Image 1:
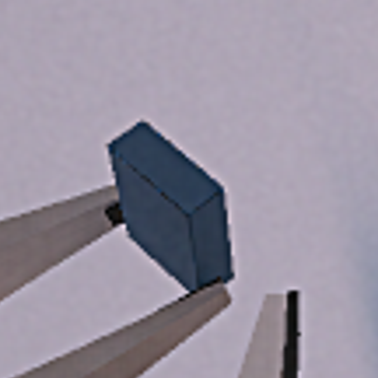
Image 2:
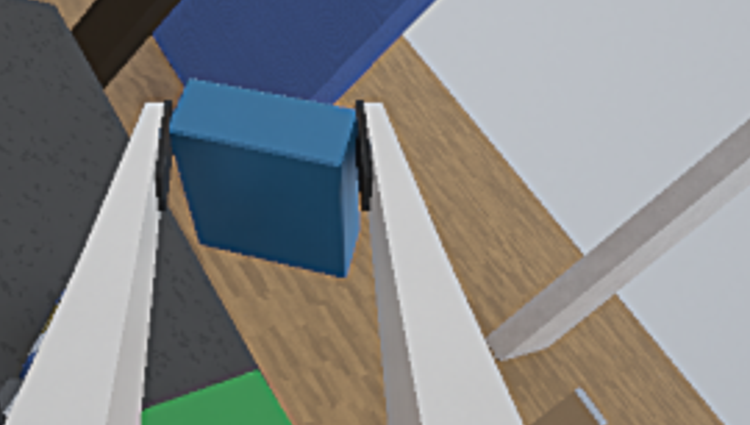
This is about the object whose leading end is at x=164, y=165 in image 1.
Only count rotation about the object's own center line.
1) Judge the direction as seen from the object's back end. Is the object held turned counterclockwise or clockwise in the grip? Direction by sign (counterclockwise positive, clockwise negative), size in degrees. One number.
-17

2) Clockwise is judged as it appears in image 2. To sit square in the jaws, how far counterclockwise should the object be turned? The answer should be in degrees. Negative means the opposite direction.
17
